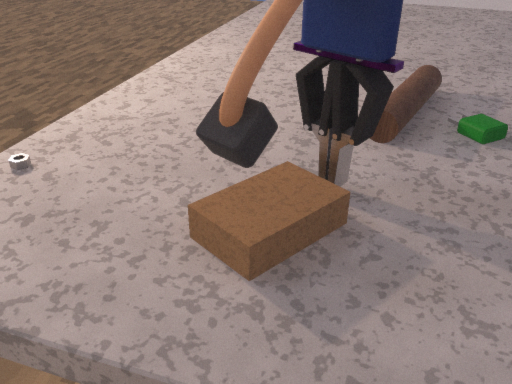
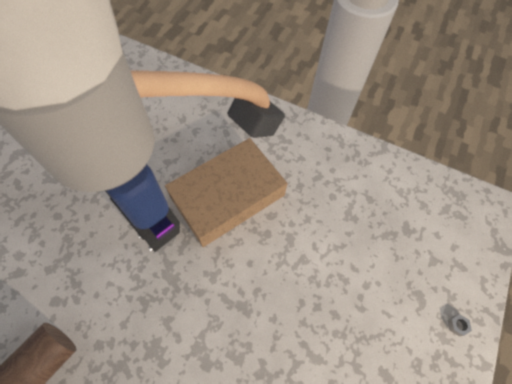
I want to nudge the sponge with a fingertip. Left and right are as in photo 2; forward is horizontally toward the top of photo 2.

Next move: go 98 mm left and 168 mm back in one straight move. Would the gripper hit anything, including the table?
Yes.
